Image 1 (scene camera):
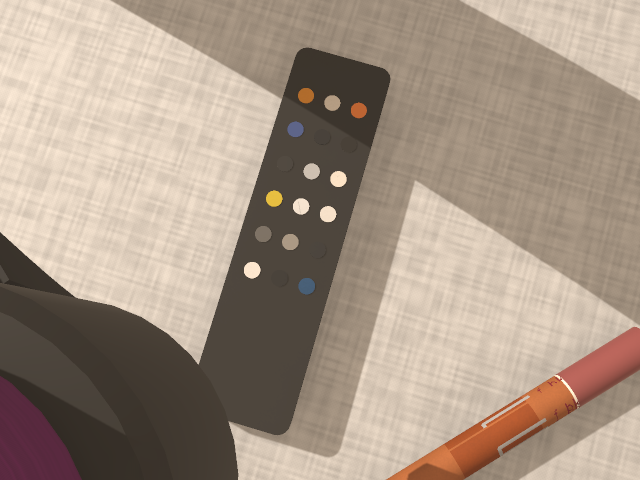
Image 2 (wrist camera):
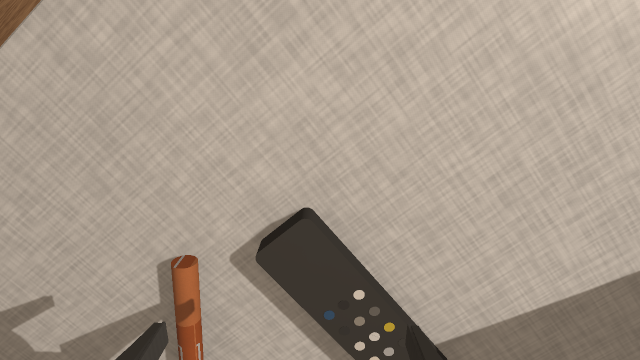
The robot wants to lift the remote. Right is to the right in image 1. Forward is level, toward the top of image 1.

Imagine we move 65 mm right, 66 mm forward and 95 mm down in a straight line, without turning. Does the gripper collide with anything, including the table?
Yes
